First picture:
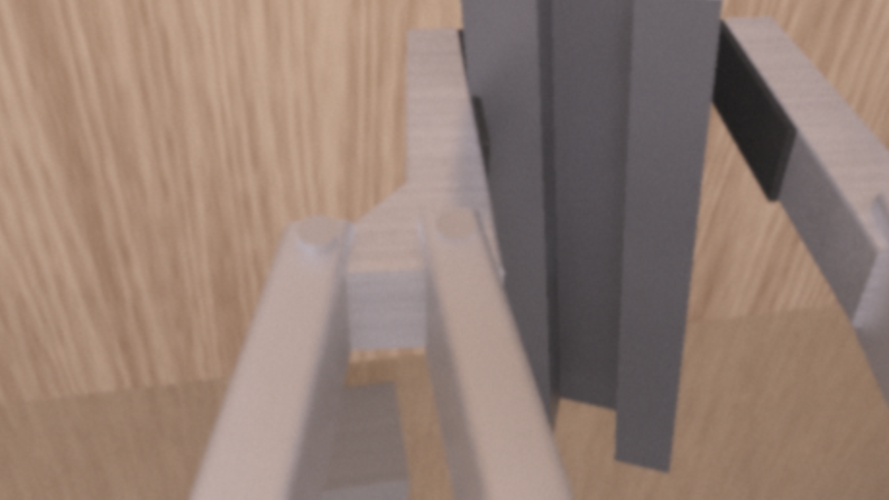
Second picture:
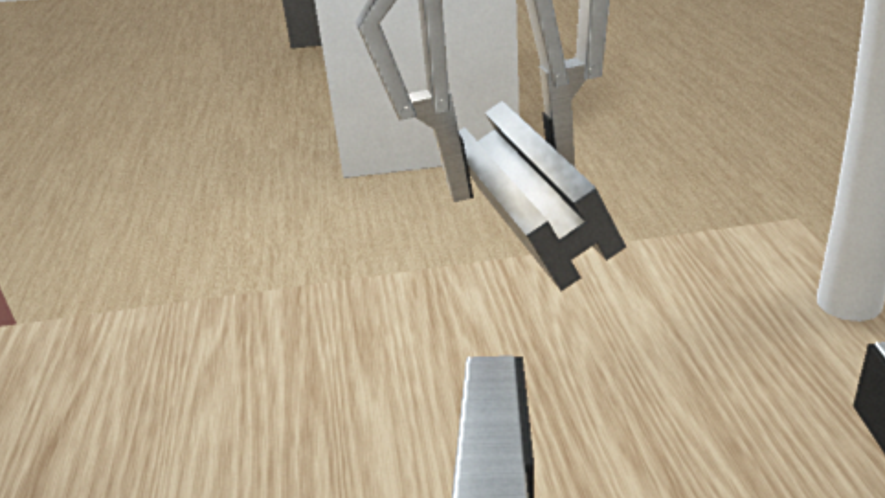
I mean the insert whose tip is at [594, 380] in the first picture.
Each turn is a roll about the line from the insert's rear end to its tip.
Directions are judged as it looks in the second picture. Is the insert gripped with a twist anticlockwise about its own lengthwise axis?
yes
